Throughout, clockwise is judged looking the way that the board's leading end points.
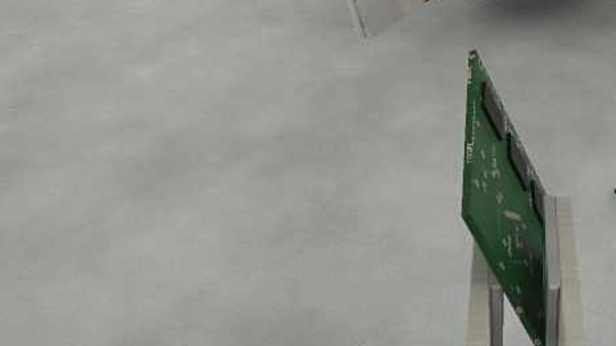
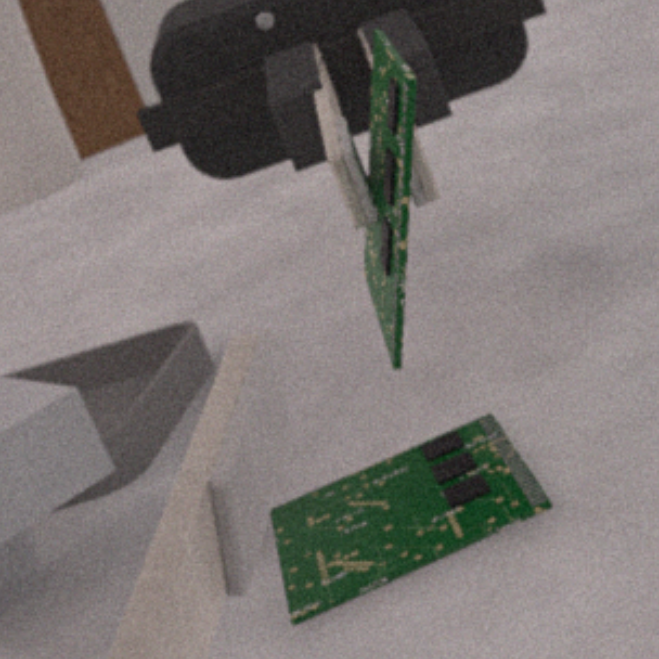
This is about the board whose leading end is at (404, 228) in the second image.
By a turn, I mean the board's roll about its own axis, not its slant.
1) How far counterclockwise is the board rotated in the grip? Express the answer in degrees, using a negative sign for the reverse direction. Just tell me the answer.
22
